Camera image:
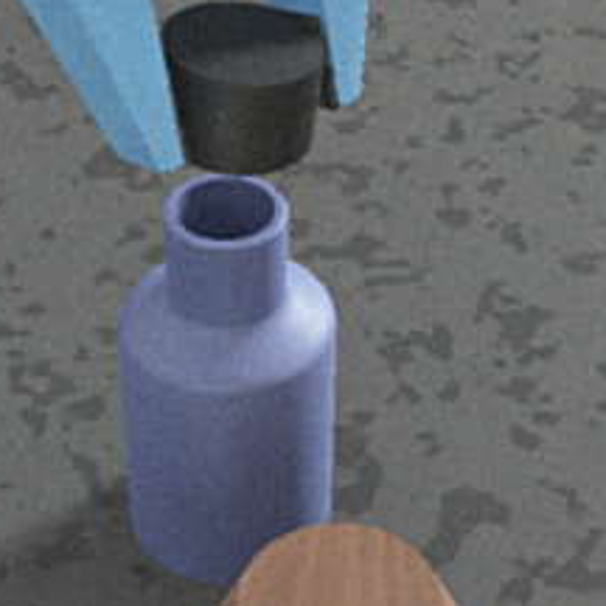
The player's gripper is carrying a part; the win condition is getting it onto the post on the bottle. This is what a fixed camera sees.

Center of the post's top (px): (225, 209)
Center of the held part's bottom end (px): (233, 131)
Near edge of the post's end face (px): (226, 248)
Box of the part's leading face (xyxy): [153, 89, 312, 177]
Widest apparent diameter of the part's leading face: 160 px
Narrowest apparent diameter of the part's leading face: 87 px
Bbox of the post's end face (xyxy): [163, 171, 286, 248]
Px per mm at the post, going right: 6.4
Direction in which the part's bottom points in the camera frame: [-0.16, 0.82, 0.56]
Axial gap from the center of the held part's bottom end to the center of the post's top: 1.4 cm
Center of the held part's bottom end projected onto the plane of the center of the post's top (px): (234, 205)

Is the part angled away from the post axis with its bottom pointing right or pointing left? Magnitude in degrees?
6° left

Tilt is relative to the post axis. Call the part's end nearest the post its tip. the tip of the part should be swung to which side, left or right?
right

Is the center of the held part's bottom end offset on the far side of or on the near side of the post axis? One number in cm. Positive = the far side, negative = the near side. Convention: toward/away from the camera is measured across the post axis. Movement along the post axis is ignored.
0.1
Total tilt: 7°
